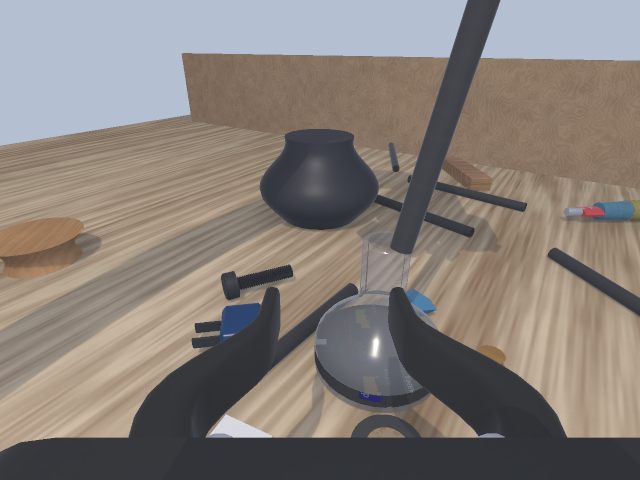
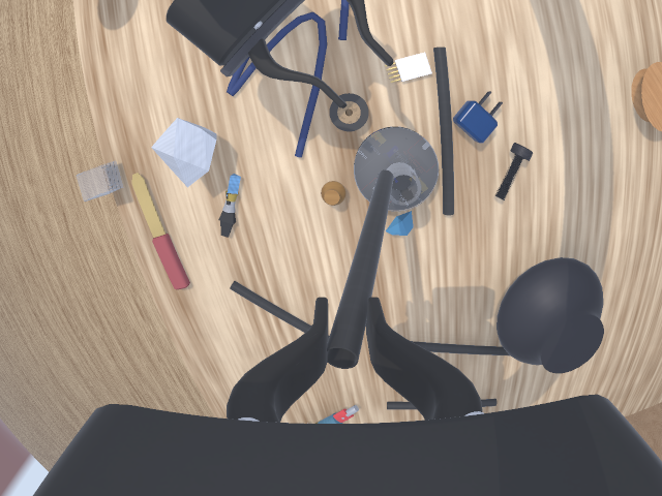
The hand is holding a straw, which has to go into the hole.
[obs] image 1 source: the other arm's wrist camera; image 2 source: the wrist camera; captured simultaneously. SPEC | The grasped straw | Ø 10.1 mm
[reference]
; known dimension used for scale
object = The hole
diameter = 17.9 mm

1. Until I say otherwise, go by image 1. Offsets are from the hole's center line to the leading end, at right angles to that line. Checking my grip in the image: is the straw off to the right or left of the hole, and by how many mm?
Right, 6.3 mm
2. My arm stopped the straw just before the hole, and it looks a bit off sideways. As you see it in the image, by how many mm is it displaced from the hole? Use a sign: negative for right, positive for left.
-6.3 mm
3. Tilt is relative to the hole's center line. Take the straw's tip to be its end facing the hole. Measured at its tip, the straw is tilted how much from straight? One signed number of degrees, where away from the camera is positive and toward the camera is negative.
-4°
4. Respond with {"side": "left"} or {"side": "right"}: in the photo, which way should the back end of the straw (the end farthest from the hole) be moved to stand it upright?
{"side": "left"}
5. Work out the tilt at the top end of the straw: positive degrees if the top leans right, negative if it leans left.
+11°
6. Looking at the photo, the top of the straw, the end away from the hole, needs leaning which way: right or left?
left
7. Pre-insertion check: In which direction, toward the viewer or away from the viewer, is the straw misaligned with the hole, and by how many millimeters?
Toward the viewer, 12.6 mm
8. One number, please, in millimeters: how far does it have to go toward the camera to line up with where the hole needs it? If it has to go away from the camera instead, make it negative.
-12.6 mm
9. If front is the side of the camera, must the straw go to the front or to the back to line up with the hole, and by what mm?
To the back, 12.6 mm.
